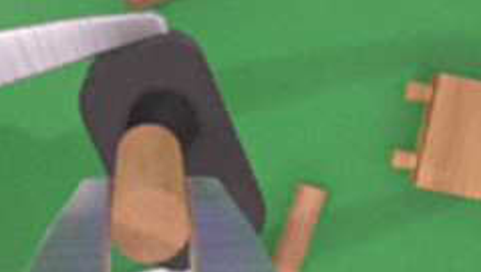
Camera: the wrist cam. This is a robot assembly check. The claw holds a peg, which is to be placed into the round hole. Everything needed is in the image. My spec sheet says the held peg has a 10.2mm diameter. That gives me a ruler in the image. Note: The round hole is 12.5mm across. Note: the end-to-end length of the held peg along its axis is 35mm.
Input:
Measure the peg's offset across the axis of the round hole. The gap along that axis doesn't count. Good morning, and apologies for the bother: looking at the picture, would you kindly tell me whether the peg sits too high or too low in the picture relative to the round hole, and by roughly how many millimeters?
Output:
Too low, by 1.4 mm
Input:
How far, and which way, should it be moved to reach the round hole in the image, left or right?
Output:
2.5 mm right
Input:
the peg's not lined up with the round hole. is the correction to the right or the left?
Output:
to the right
